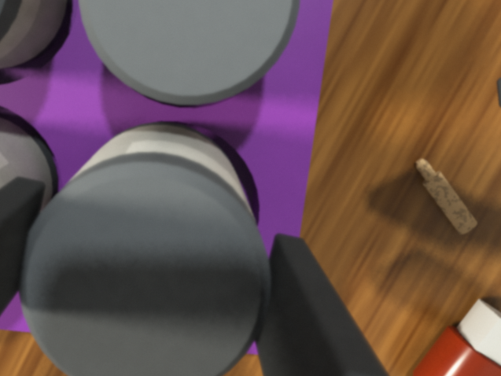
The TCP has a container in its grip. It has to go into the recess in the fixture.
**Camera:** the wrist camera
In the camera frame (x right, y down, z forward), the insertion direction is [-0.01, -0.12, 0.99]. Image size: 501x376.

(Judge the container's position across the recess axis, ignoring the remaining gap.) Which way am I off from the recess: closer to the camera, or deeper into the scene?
Closer to the camera.
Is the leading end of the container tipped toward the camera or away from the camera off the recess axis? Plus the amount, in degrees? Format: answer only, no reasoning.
0°
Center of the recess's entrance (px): [168, 211]
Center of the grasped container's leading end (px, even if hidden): [161, 198]
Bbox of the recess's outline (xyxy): [76, 121, 259, 298]
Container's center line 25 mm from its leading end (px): [155, 230]
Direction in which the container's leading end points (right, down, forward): [-0.01, -0.12, 0.99]
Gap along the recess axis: 4 mm
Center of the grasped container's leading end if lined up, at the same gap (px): [167, 216]
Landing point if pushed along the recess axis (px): [162, 194]
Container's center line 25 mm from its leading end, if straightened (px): [155, 230]
